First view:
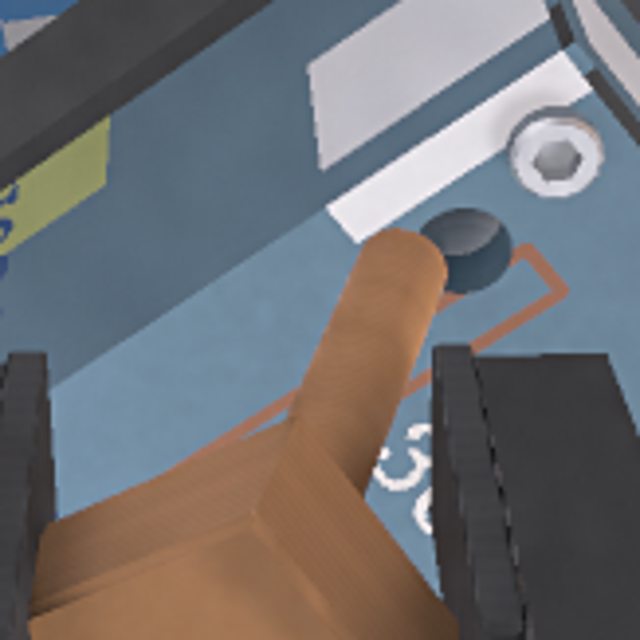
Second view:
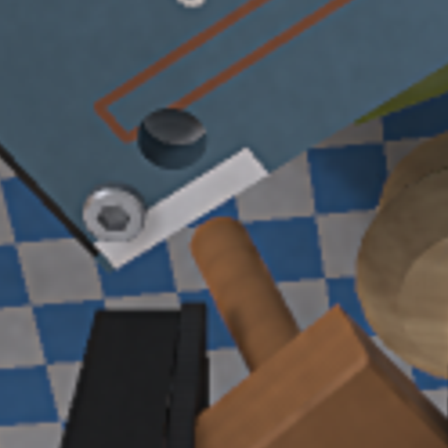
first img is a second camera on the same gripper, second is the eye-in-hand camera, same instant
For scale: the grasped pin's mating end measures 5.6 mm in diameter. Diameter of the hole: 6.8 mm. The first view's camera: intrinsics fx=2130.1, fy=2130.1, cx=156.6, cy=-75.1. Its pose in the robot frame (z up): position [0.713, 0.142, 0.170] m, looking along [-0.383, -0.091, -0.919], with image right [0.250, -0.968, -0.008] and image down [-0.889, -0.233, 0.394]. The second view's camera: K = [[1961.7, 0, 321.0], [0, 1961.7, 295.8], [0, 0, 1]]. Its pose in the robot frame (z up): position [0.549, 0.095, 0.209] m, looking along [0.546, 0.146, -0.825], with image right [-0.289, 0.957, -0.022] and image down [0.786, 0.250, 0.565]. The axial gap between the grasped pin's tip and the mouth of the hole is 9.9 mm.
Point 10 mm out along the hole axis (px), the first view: [482, 336]
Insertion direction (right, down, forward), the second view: [0.02, -0.57, 0.82]
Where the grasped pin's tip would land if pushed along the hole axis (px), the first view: [388, 186]
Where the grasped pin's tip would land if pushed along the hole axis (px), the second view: [225, 187]
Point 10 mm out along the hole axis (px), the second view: [162, 194]
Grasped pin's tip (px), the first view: [402, 266]
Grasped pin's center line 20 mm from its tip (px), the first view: [319, 468]
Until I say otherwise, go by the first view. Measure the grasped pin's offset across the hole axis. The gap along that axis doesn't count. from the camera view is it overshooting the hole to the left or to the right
to the left
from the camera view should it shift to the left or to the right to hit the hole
to the right
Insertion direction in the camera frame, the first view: [0.01, -0.39, 0.92]
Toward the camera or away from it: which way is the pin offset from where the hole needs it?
Toward
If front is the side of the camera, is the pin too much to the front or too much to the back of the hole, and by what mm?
Too much to the front, 6 mm.
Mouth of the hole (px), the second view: [171, 139]
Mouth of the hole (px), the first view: [462, 251]
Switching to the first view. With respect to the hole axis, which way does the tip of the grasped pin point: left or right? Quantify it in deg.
19 degrees right
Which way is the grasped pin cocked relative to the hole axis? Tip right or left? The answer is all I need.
Right
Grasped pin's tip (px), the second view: [219, 242]
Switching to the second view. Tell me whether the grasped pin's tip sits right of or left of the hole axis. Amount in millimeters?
6 mm right
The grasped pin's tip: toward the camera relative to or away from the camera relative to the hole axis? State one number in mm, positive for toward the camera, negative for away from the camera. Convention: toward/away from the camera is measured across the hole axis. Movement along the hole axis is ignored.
-4
